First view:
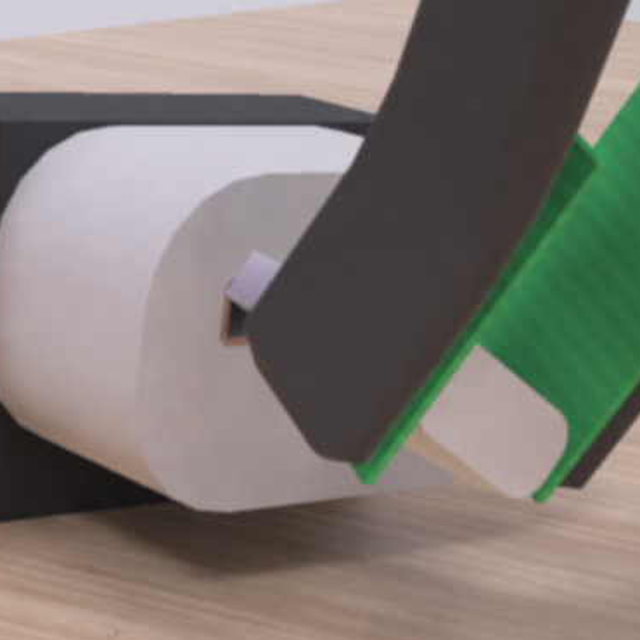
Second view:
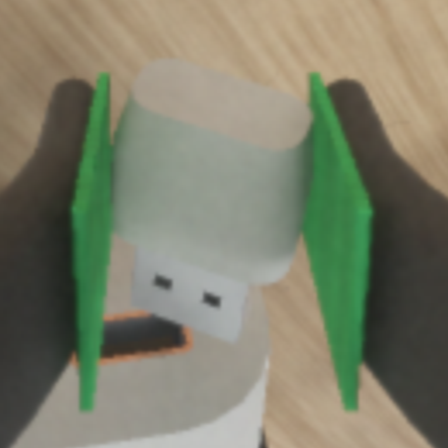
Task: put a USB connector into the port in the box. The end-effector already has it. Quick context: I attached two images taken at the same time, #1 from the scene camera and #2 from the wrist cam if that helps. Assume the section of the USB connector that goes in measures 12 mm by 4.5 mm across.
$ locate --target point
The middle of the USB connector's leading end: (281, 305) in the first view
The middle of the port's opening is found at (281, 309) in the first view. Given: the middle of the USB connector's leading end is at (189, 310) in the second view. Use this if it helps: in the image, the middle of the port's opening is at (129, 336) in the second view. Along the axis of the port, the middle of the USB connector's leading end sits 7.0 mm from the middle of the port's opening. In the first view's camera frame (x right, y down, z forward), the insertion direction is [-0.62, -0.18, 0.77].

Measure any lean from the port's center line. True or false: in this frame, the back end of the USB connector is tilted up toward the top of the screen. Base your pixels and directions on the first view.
False
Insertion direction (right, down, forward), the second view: [0.00, 0.64, 0.77]
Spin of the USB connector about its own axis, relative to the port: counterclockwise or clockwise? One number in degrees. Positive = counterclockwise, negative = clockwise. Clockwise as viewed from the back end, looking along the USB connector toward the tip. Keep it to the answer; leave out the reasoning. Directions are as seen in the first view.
-31
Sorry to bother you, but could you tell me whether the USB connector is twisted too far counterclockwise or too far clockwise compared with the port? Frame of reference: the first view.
Clockwise
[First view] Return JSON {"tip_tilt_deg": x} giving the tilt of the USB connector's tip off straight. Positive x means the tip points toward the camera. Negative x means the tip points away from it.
{"tip_tilt_deg": -4}
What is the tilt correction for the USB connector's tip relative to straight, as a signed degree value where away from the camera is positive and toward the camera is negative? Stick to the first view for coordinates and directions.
-4°
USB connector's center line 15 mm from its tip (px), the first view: (384, 362)
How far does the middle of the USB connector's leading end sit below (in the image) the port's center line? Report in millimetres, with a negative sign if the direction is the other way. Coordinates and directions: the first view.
-0.3
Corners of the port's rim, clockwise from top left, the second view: (71, 326), (180, 310), (187, 346), (76, 363)
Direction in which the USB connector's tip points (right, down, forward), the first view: [-0.52, -0.26, 0.81]
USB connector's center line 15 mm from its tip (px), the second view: (204, 213)
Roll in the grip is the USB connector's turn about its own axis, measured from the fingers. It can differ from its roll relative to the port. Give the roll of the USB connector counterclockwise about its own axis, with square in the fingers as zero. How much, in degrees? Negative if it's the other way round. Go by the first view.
-21
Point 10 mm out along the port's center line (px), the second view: (126, 284)
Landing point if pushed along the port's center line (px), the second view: (189, 345)
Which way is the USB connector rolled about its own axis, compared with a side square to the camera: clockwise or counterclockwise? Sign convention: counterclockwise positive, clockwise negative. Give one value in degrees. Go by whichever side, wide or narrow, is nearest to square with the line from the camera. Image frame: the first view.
-7
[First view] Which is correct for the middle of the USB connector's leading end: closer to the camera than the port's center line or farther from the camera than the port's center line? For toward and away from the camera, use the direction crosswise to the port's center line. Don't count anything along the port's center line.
Closer
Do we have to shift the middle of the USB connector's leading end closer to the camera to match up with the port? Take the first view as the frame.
No
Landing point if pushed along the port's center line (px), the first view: (230, 286)
